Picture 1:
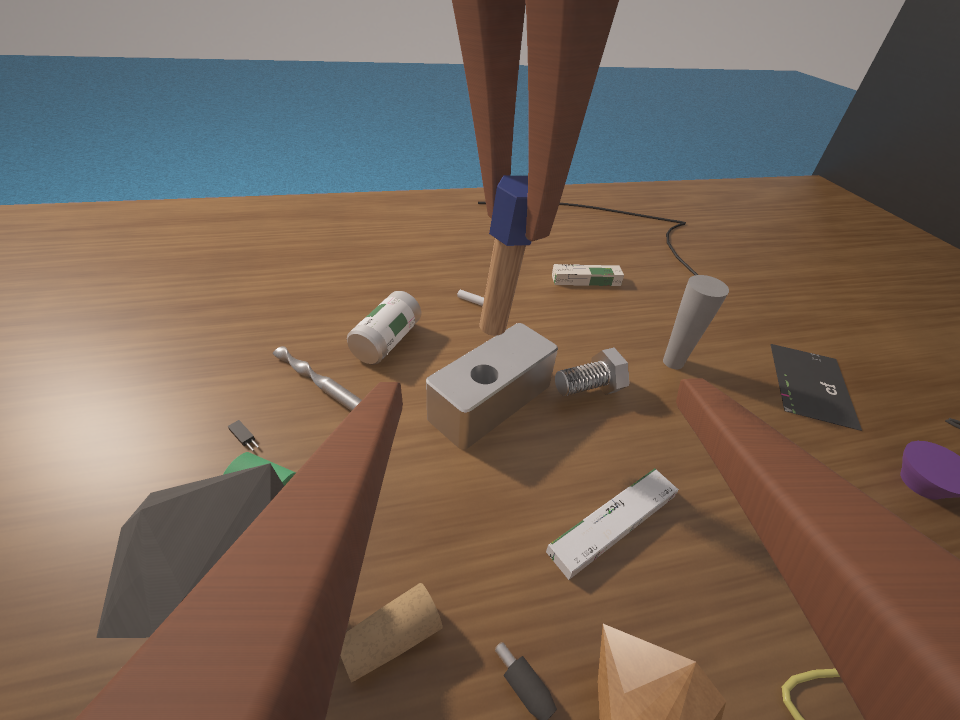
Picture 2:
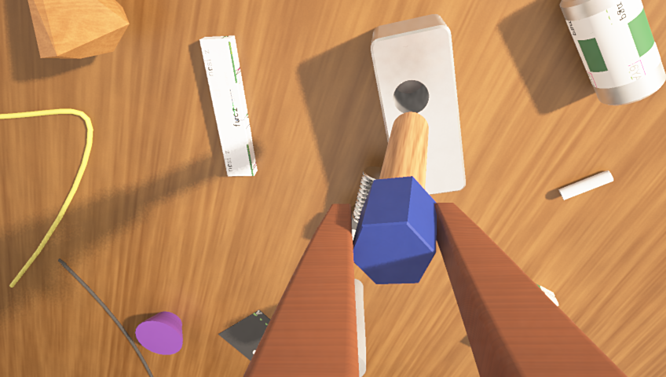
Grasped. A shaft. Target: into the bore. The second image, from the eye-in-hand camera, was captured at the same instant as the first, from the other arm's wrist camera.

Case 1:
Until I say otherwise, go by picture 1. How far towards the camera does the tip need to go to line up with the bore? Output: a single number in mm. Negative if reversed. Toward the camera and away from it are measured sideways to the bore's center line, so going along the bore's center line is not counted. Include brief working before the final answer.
Picture 1: tip at [492, 327], bore at [484, 374]
Picture 2: tip at [410, 128], bore at [411, 97]
Let g be the gap along the axis, d the offset away from picture 1's camera, and s the offset to the right in picture 1
s ≈ 2.3 mm
In picture 1 it looks 28.9 mm out along the axis: 0.72 g + 0.7 d = 28.9
In picture 2 it looks -2.2 mm across the axis (right is positive): 0.66 d - 0.75 s = -2.2
Solving: g = 40.8 mm, d = -0.7 mm
=> -0.7
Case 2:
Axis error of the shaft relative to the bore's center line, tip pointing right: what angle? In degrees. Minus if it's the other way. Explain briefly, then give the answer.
Tip at [492, 327]
50 mm back along its center line: [506, 260]
If it were straight, that would be at [499, 255]
The difference has a component of 7.3 px right
At about 1.85 px/mm, that's 7.3 / 1.85 = 3.9 mm
Its tail end leans asin(3.9 / 50) = 4° that way, so its tip points left
=> -4
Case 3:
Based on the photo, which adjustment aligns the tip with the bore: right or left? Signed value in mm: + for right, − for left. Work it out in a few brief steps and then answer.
Tip at [492, 327], bore at [484, 374]
Gap along the axis ≈ 41.0 mm
Pushed straight in, it lands at [487, 375]
Its miss has a component of 3.3 px right
Scale that way ≈ 1.48 px/mm
Offset = 3.3 / 1.48 = 2.2 mm
=> -2.2
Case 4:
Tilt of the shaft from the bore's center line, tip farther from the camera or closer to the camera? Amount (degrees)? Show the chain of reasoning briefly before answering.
If it were straight, the shaft would be seen about 52° from end-on
It's seen about 48° from end-on
Its tail end leans 52 - 48 = 4° closer to the camera, so its tip points farther from the camera
=> Farther, 4°
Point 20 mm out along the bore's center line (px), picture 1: [486, 352]
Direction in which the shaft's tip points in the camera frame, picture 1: [-0.13, 0.68, 0.72]
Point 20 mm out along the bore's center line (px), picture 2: [412, 110]
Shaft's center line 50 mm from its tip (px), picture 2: [402, 181]
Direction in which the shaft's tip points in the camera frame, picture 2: [0.20, -0.50, 0.84]
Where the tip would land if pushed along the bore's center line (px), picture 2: [407, 99]
